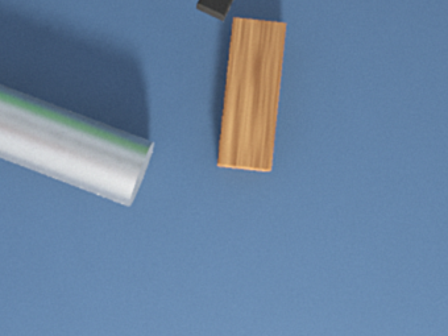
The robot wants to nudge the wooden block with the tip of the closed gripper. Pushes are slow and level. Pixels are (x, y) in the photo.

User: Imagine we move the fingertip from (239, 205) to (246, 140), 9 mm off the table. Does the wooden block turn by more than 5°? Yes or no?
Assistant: No
